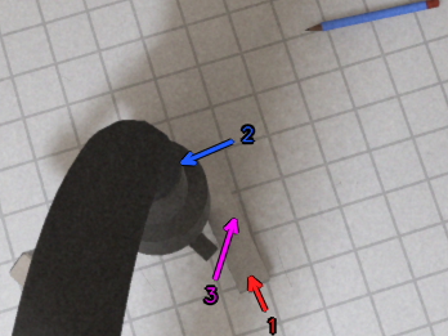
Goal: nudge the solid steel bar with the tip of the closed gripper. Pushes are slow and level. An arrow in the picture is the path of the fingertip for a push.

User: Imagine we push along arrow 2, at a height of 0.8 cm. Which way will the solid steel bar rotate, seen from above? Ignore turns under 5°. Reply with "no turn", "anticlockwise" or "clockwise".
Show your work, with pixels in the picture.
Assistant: The push goes from [231, 141] to [183, 162].
In the picture, it goes mostly left.
The center of mass is at [223, 215].
The push's line passes above the center of mass.
Pushing left, above the center of mass, turns it counterclockwise.
Answer: anticlockwise
